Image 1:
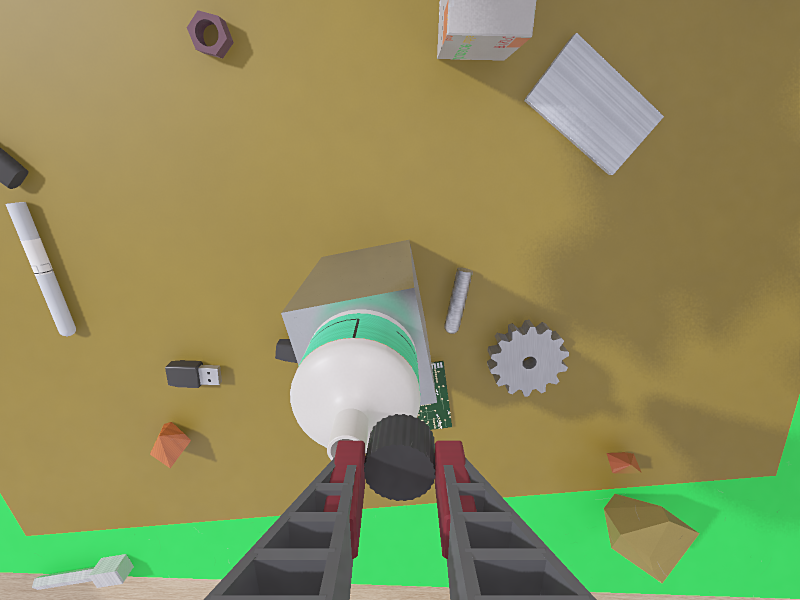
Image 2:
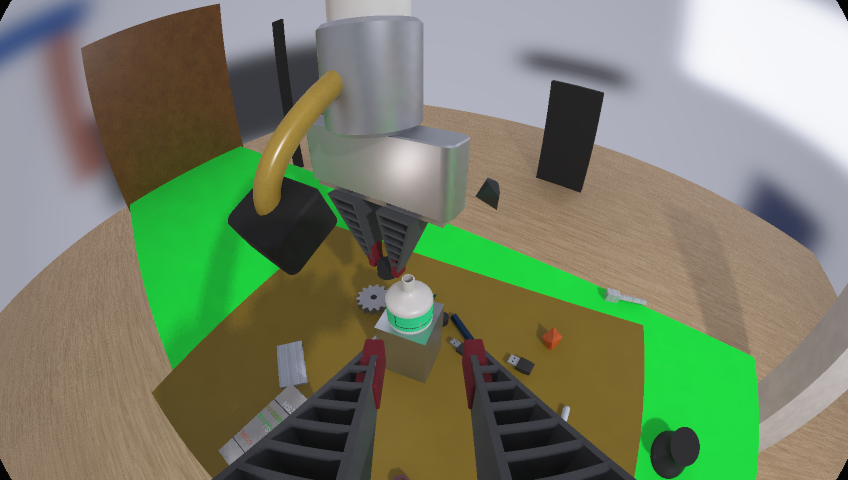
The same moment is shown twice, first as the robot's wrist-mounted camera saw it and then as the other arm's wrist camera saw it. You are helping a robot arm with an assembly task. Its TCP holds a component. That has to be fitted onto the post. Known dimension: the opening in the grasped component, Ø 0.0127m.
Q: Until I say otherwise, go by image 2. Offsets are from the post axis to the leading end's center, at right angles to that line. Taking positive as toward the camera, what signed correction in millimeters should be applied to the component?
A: +4.2 mm
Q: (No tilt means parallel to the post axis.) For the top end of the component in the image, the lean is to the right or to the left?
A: right
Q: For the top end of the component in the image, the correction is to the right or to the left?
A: left
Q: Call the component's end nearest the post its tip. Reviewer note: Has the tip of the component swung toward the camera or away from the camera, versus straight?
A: The tip has swung 2° away from the camera.
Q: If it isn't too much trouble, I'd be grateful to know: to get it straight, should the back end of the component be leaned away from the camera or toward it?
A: Away
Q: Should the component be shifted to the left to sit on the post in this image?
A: No
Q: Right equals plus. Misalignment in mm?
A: -16.7 mm
